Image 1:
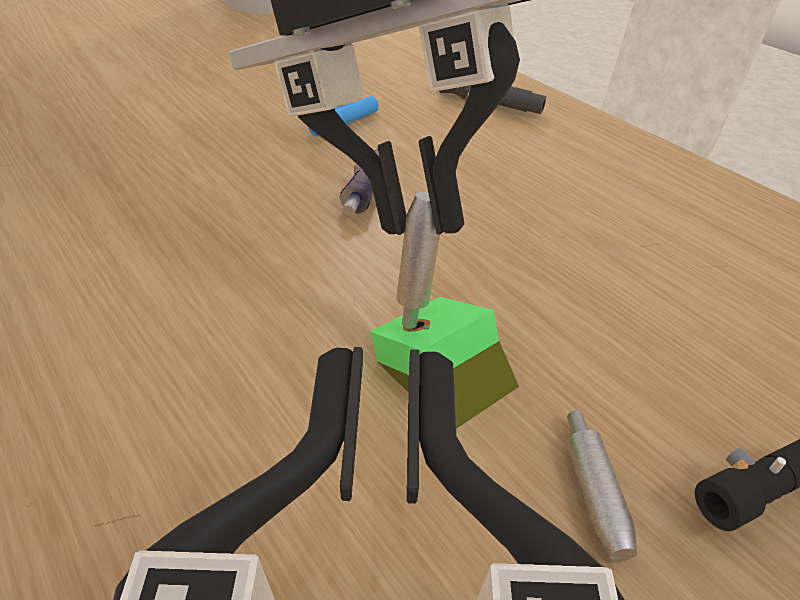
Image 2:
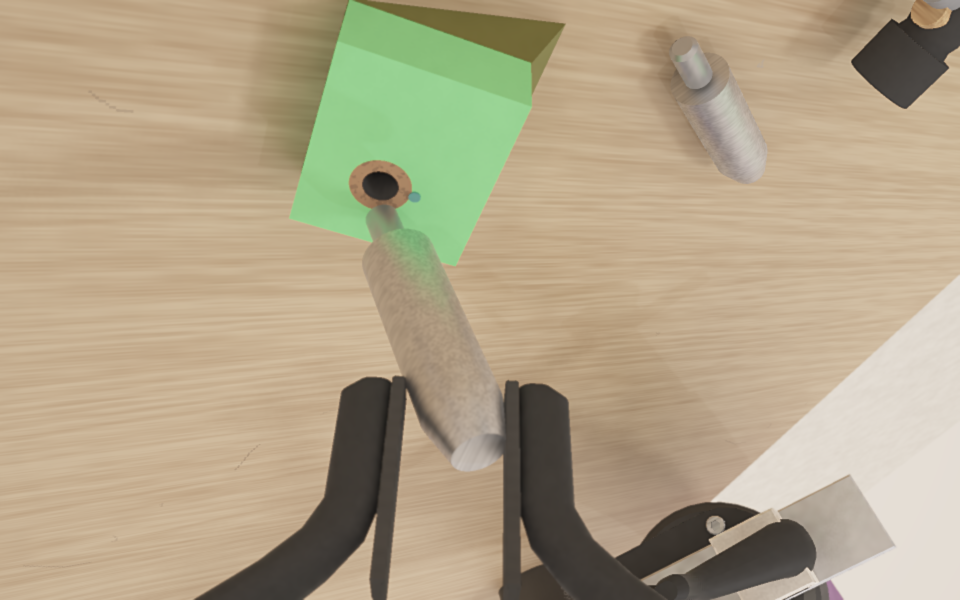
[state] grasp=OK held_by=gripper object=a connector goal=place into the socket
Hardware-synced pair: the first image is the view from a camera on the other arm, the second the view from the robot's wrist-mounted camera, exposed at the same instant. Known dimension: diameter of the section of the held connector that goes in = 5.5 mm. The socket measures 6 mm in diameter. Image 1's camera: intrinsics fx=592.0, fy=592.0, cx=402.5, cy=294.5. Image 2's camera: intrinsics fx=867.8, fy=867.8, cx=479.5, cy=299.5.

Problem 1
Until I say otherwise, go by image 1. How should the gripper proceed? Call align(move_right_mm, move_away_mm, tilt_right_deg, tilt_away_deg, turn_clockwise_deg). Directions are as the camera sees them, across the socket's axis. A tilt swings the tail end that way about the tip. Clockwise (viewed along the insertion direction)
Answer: align(2.7, 3.6, -17, 13, 0)
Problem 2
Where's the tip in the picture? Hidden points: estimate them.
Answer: (409, 325)
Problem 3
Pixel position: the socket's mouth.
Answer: (416, 325)
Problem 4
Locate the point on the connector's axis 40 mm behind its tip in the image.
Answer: (423, 223)
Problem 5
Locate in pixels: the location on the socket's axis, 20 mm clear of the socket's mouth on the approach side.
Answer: (405, 274)
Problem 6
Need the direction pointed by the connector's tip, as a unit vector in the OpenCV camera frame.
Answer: [-0.11, 0.85, 0.52]
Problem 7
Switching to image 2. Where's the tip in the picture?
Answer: (380, 215)
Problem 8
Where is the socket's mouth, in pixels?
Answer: (380, 185)
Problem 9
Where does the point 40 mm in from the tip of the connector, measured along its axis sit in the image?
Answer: (456, 396)
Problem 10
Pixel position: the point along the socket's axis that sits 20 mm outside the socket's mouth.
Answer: (365, 270)
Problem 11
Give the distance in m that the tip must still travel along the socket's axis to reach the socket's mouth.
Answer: 0.0019 m
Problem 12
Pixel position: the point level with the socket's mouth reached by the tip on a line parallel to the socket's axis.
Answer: (381, 207)
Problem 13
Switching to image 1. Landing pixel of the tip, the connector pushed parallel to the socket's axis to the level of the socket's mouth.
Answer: (410, 330)
